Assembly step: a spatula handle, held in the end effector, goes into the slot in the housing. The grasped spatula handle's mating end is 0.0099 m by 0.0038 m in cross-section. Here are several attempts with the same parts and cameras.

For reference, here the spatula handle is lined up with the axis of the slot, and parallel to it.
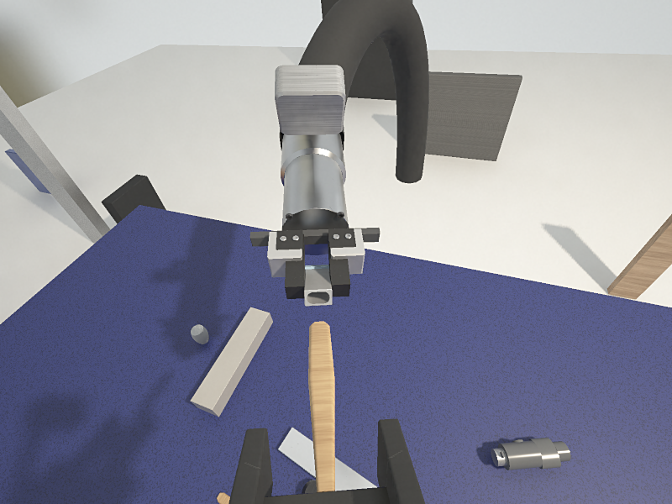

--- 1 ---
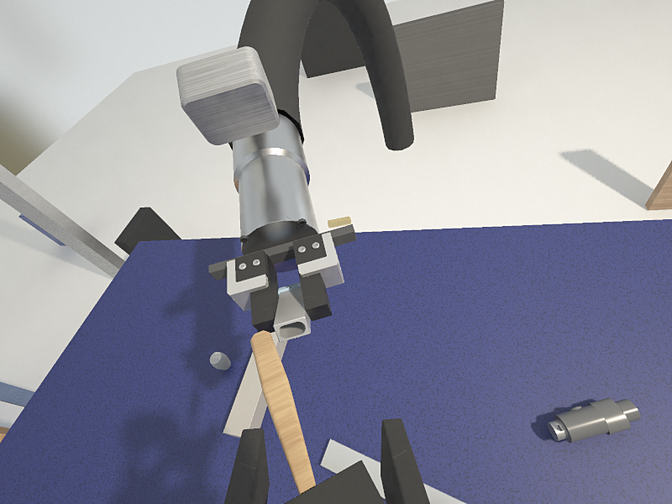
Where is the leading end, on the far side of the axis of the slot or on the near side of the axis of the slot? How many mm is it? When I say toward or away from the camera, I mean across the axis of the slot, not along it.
Far side, 3.8 mm

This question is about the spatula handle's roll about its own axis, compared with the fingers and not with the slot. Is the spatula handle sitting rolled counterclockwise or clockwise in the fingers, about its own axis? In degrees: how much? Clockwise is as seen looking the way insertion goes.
Counterclockwise, 13°

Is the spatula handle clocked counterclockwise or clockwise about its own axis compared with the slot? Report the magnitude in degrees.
Clockwise, 2°

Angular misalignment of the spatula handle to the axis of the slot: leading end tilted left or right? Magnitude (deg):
Left, 15°

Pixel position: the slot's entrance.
(292, 330)

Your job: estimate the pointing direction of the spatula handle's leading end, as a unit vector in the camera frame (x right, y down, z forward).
[-0.35, -0.24, 0.90]

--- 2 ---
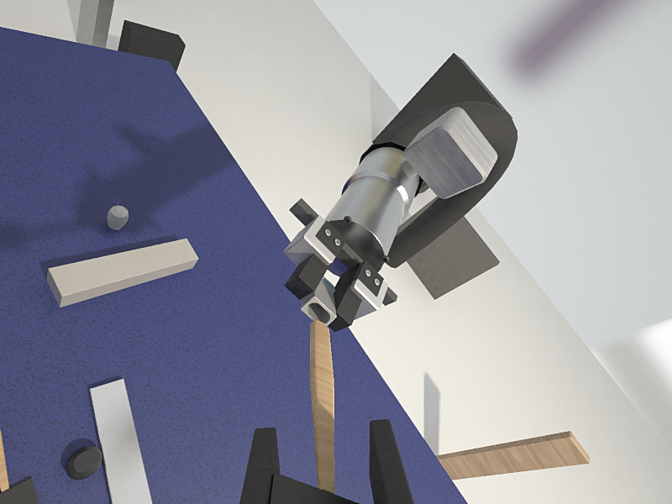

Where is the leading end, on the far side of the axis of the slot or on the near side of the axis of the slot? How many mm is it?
Far side, 3.8 mm

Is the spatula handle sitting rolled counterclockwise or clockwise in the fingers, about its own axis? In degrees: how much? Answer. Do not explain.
Clockwise, 32°

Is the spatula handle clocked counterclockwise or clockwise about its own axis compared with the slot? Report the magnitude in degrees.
Counterclockwise, 16°

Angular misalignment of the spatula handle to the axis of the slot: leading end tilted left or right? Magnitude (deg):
Left, 1°

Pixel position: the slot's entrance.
(318, 313)

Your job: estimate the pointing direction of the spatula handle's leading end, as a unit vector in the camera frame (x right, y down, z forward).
[-0.07, -0.29, 0.95]

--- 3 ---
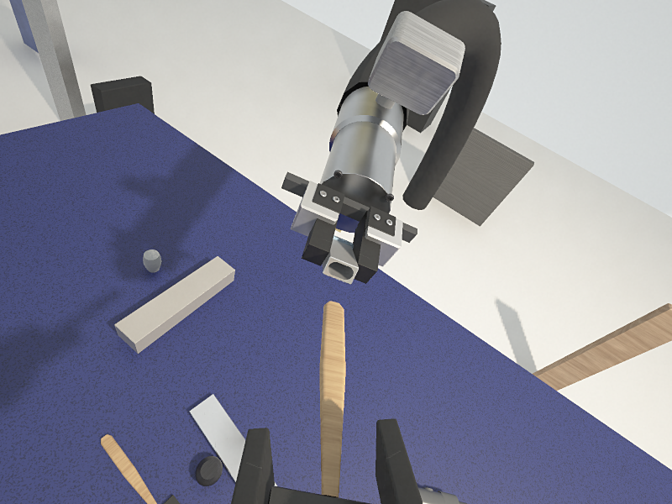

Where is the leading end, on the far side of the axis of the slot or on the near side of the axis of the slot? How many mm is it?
Far side, 11.6 mm

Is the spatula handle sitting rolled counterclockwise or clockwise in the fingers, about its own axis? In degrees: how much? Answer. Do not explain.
Clockwise, 18°

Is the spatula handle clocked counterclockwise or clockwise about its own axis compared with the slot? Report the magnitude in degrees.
Counterclockwise, 7°

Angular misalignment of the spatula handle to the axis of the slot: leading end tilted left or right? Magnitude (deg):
Right, 4°

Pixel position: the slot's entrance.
(340, 271)

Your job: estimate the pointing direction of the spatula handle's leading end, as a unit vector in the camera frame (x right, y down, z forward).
[0.01, -0.43, 0.90]

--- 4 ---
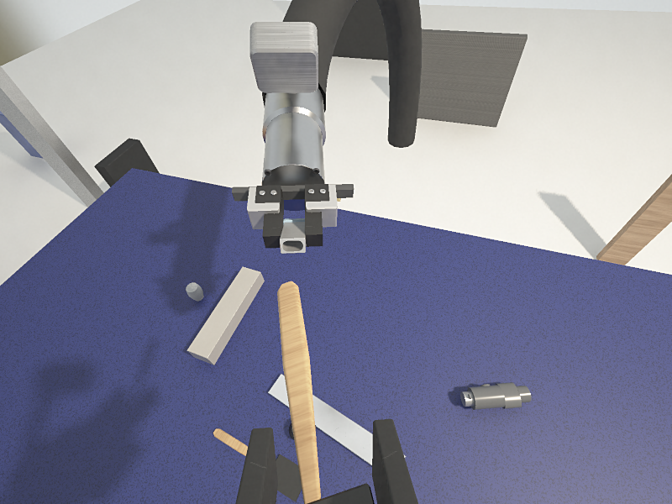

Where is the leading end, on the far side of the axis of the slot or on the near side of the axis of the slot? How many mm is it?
Near side, 5.6 mm

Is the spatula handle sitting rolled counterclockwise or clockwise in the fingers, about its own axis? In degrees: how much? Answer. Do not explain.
Counterclockwise, 16°

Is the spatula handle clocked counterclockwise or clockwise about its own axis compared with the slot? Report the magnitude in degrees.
Counterclockwise, 17°

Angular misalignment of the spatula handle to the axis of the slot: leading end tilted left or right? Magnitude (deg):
Left, 10°

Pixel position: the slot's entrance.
(292, 246)

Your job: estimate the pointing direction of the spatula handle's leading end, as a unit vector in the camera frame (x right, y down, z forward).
[-0.20, -0.57, 0.80]

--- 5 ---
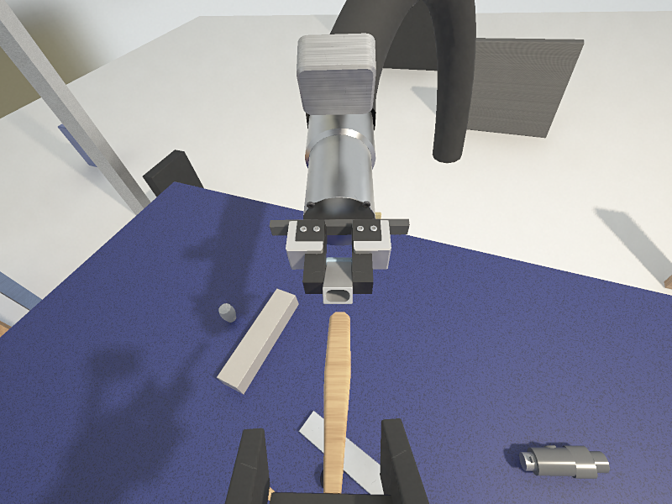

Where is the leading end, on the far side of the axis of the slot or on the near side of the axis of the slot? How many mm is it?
Far side, 0.4 mm

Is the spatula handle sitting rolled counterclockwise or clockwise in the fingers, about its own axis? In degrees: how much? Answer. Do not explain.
0°

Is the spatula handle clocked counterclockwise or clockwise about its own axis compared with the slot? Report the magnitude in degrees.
0°

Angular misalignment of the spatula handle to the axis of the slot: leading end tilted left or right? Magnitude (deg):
0°

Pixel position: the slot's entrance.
(337, 296)

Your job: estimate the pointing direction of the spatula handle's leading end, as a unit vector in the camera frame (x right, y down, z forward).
[0.03, -0.36, 0.93]

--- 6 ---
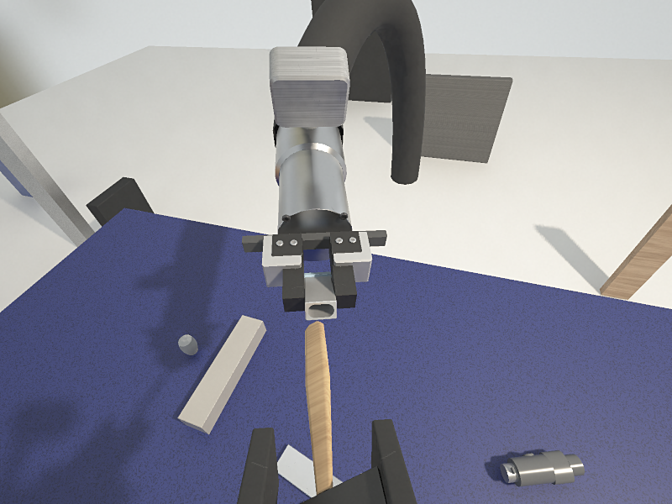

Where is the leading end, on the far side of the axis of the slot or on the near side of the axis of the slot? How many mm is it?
Far side, 4.1 mm

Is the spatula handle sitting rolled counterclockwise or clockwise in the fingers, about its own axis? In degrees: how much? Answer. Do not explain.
Counterclockwise, 26°

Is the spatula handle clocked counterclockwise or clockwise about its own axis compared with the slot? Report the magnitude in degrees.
Counterclockwise, 26°

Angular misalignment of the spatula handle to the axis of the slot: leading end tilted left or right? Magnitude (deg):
0°

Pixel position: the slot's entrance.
(321, 310)

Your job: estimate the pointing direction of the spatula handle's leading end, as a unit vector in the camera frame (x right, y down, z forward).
[-0.10, -0.28, 0.96]

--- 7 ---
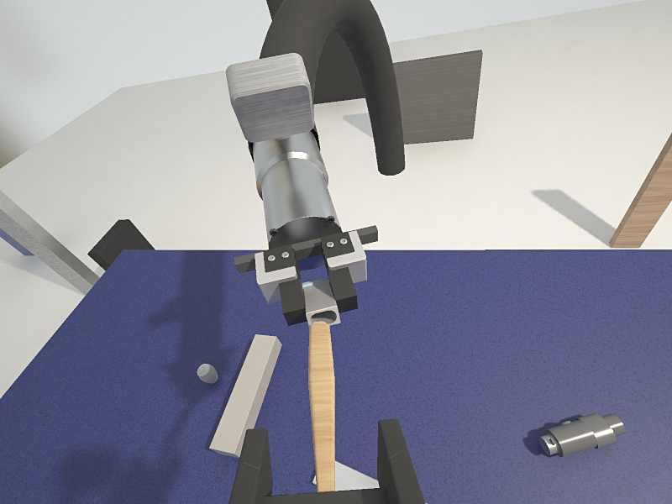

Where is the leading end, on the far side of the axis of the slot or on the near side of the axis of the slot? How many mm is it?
Far side, 1.0 mm

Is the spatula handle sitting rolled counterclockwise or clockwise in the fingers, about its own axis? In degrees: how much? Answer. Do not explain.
Clockwise, 1°

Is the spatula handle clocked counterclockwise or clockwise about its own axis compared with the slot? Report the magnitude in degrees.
Clockwise, 11°

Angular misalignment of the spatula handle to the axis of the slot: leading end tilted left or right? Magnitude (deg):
Right, 4°

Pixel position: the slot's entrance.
(323, 318)

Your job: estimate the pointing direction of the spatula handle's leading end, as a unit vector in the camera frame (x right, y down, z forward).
[-0.07, -0.29, 0.95]
